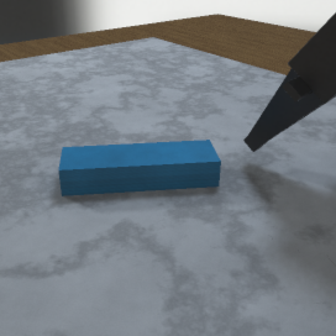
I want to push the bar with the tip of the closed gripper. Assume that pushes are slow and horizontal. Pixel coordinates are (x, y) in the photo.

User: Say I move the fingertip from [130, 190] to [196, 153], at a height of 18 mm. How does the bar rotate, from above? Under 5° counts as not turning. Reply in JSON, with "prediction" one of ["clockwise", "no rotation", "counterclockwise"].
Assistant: {"prediction": "counterclockwise"}
